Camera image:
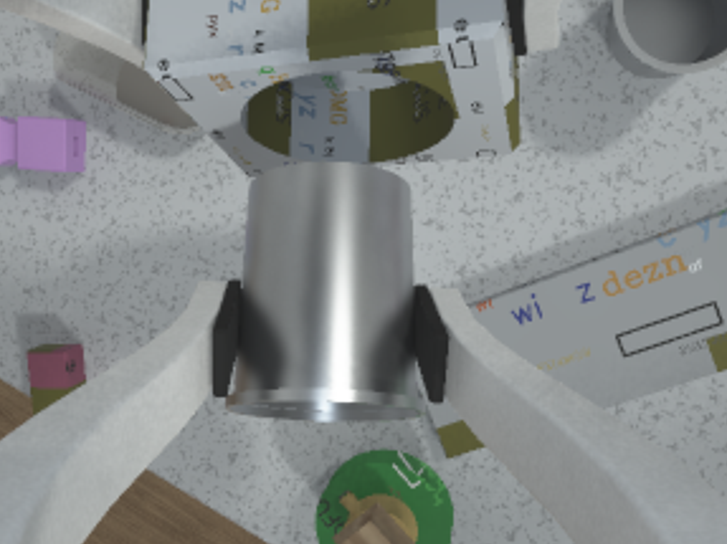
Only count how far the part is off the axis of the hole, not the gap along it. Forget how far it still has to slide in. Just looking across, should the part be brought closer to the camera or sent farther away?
closer

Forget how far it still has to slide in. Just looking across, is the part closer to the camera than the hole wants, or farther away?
farther away

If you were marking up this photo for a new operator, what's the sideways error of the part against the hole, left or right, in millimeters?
Left, 3.1 mm
